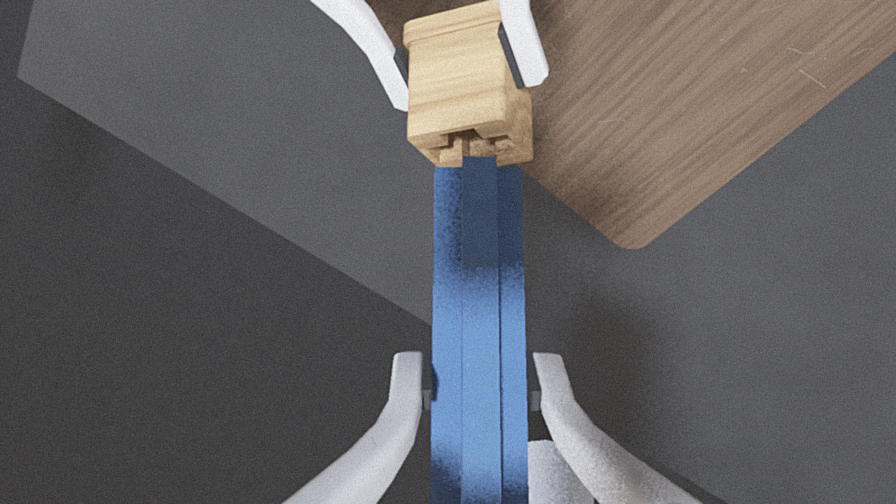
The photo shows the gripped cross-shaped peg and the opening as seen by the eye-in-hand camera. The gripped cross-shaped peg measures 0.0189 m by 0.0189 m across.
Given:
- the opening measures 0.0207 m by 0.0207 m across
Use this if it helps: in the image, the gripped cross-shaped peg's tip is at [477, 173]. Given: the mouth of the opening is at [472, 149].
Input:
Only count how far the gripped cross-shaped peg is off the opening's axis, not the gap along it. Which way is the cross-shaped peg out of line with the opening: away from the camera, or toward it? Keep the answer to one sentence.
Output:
It is out of line toward the camera.
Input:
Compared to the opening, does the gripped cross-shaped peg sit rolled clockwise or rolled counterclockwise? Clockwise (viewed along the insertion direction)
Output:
clockwise
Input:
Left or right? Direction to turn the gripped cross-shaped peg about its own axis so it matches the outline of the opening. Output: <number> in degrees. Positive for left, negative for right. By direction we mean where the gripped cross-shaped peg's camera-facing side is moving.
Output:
24
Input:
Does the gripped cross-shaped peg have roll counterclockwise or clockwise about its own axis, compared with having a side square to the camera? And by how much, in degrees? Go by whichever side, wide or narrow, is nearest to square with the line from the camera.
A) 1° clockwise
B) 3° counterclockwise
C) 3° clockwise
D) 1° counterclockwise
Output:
C
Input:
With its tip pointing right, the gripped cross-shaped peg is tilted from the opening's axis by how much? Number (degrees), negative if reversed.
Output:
0
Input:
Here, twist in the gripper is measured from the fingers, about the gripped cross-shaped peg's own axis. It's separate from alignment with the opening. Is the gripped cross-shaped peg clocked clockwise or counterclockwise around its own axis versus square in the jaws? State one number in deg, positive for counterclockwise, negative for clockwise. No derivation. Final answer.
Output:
0
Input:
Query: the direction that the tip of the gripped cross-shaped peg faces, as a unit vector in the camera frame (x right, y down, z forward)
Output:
[0.01, -0.96, 0.28]
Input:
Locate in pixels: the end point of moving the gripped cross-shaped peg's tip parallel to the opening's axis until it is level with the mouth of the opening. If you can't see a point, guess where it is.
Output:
[476, 131]
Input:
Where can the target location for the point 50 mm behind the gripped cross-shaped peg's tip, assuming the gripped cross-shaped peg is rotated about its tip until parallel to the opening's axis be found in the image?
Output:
[478, 401]
